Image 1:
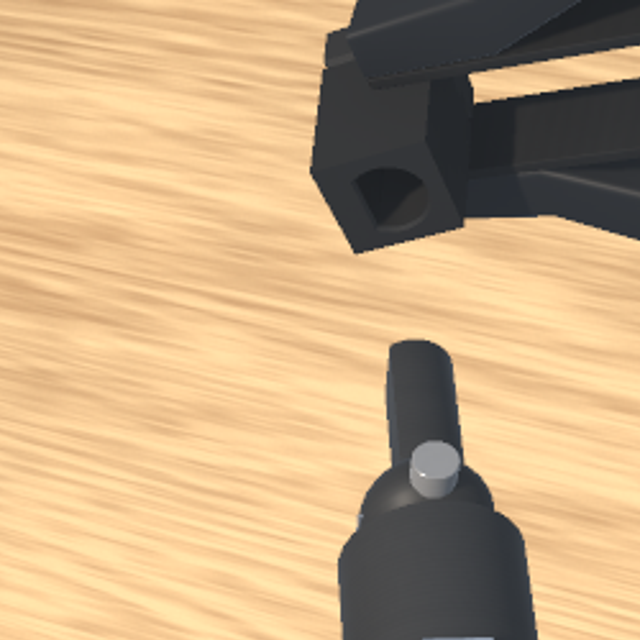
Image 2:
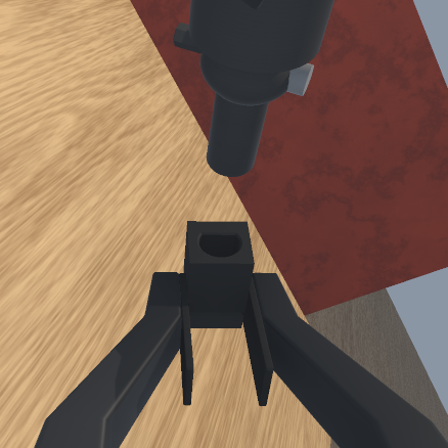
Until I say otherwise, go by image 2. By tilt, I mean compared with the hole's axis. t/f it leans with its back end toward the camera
true

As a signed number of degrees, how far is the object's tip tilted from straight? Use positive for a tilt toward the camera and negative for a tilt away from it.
-9°

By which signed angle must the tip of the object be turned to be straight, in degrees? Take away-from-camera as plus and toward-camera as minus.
-9°

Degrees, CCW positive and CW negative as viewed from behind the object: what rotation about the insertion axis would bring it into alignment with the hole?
25°

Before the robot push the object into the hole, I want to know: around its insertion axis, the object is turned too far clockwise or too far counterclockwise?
Too far clockwise

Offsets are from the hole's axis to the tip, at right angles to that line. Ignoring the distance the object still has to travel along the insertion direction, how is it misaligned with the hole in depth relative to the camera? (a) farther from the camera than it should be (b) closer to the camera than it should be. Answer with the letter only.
b

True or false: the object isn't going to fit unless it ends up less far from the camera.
False

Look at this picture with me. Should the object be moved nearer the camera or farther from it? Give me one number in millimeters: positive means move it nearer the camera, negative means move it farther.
-4.4 mm

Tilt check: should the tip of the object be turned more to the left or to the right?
right
